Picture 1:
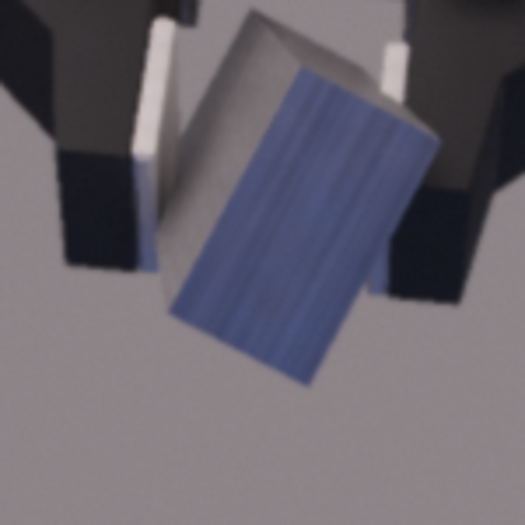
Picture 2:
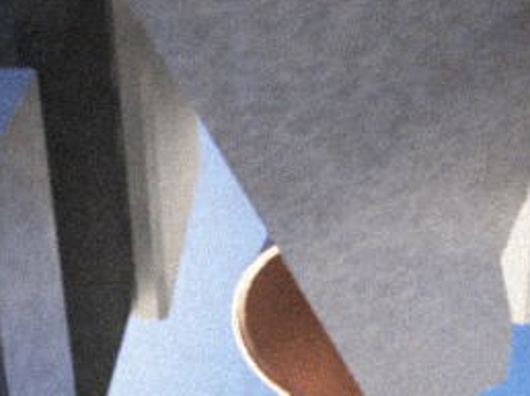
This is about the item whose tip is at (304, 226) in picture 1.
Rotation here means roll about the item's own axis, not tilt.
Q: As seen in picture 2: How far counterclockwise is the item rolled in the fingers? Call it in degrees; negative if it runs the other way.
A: +23
